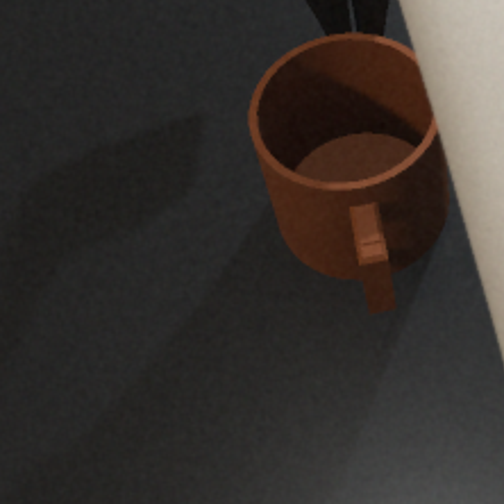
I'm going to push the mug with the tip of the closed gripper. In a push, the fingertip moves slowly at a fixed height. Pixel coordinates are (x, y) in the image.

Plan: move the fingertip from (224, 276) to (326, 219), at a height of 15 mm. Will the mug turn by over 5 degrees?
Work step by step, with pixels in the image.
In the image, it goes mostly right.
The center of mass is at (358, 176). Projected to the push's height, it's at (362, 196).
The push's line passes through the center of mass.
Pushing right, through the center of mass, slides it with almost no turn.
Answer: No
